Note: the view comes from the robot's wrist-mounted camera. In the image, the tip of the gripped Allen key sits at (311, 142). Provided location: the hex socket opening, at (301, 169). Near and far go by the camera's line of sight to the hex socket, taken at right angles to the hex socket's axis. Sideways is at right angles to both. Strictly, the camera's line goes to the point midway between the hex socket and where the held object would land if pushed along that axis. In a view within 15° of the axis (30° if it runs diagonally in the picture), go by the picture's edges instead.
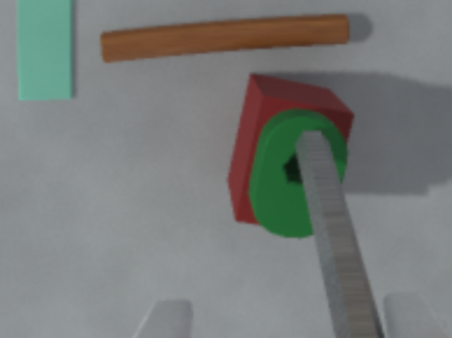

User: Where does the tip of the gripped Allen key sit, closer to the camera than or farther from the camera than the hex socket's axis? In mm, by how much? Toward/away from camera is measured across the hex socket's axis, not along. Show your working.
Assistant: Tip at (311, 142), hex socket at (301, 169)
Gap along the axis ≈ 2.2 mm
Pushed straight in, it lands at (310, 140)
Its miss has a component of 20.3 px closer to the camera
Scale that way ≈ 4.03 px/mm
Offset = 20.3 / 4.03 = 5.0 mm
So: Closer, 5.0 mm

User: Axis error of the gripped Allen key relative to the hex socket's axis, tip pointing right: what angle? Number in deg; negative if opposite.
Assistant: +8

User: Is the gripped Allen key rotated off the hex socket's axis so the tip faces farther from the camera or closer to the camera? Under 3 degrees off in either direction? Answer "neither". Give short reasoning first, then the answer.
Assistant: If it were straight, the gripped Allen key would be seen about 16° from end-on
It's seen about 26° from end-on
Its tail end leans 26 - 16 = 10° farther from the camera, so its tip points closer to the camera
So: Closer

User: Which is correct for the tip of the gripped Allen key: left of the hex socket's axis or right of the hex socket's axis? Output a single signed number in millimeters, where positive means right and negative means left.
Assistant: +5.2

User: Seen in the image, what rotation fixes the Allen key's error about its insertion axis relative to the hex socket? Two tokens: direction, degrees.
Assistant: clockwise 15
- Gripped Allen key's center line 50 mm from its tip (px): (341, 261)
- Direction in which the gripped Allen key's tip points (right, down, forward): [-0.11, -0.64, 0.76]
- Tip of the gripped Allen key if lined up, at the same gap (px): (302, 171)
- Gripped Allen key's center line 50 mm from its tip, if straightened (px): (354, 208)
